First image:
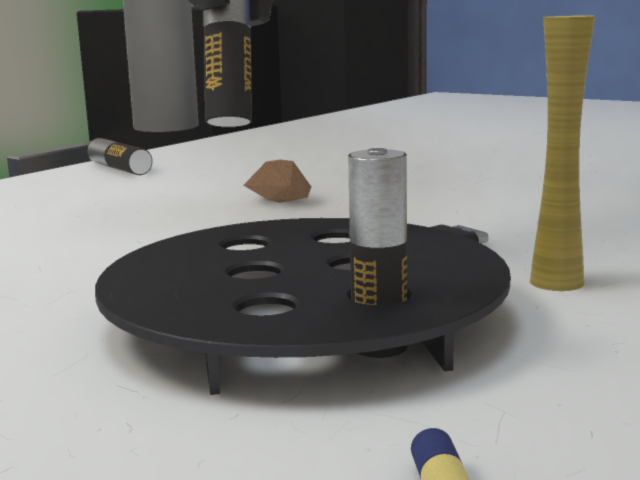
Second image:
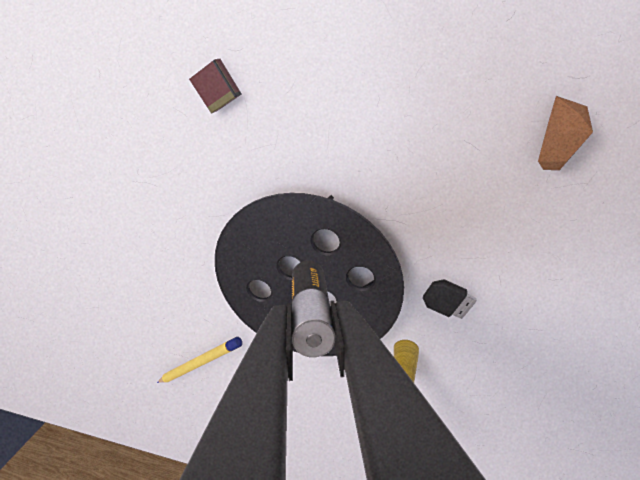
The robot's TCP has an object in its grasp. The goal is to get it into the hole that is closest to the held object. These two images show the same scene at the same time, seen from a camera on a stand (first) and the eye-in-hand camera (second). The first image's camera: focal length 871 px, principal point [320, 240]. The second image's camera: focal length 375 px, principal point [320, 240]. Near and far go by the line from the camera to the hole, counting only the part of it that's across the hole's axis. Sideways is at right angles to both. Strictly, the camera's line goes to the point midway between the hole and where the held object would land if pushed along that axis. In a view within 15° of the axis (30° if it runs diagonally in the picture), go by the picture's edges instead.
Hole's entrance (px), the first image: [245, 242]
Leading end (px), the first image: [228, 121]
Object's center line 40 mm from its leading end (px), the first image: [227, 21]
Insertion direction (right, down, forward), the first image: [0.03, 0.96, 0.27]
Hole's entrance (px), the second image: [325, 242]
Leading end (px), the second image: [308, 274]
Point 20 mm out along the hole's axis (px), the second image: [318, 257]
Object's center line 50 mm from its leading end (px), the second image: [312, 320]
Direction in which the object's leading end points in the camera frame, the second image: [-0.07, -0.32, 0.95]
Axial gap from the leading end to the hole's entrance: 47.8 mm
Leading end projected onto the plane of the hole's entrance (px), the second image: [326, 235]
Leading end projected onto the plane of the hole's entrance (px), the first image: [235, 240]

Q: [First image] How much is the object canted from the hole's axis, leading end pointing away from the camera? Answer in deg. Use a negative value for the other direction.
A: -21

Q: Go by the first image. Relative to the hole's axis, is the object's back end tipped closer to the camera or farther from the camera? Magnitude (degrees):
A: Farther, 21 degrees

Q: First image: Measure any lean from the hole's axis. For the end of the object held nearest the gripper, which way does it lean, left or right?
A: right

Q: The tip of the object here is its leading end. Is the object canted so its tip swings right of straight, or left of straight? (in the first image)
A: Left

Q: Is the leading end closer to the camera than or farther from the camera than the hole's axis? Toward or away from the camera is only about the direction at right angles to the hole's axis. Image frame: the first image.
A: Farther

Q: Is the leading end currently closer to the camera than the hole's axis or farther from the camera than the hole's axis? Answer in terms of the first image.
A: Farther

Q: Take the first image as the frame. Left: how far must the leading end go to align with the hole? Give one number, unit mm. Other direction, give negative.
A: -3.8

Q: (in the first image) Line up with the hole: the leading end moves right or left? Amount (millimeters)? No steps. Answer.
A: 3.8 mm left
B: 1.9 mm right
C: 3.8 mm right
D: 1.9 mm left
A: C
